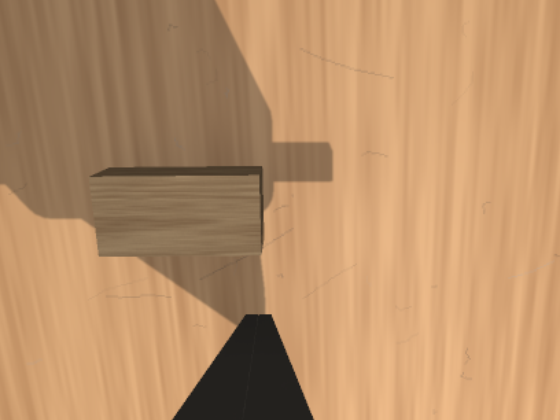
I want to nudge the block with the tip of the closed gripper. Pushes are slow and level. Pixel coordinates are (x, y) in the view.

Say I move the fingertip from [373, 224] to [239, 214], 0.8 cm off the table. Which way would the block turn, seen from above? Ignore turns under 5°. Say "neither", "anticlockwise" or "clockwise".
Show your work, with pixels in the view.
In the view, it goes mostly left.
The center of mass is at [183, 210].
The push's line passes through the center of mass.
Pushing left, through the center of mass, slides it with almost no turn.
Answer: neither
